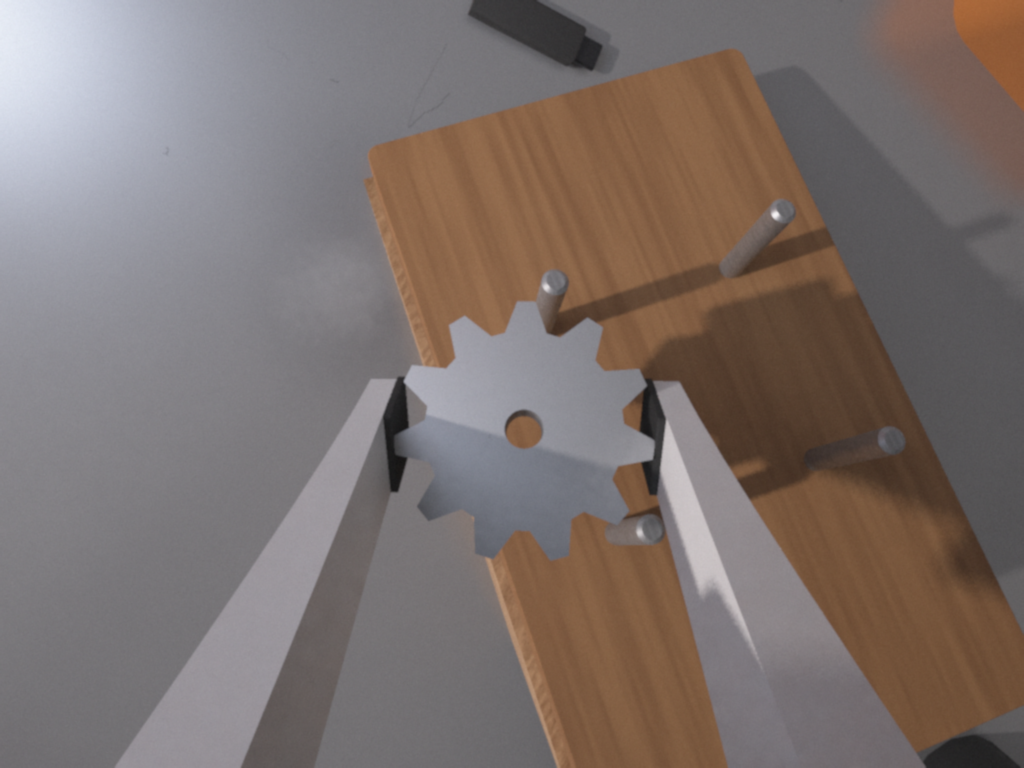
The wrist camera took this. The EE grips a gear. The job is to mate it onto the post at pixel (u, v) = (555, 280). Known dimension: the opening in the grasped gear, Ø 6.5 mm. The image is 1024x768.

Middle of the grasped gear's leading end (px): [524, 433]
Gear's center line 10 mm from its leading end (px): [524, 430]
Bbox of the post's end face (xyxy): [546, 271, 565, 289]
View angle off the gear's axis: 3°
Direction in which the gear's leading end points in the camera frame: [0.02, 0.13, 0.99]
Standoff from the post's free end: 10.5 mm
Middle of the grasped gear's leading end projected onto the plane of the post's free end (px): [519, 442]
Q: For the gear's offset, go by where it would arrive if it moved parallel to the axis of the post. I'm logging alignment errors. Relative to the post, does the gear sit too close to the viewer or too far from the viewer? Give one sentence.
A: It sits too close to the viewer.
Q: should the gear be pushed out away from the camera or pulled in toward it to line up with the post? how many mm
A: pushed out away from the camera, 35.2 mm
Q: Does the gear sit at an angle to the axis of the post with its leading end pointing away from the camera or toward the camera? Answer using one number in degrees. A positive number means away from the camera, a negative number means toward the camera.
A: 7
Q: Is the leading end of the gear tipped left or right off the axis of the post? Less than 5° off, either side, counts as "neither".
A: neither
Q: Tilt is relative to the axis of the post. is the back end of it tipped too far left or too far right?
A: left
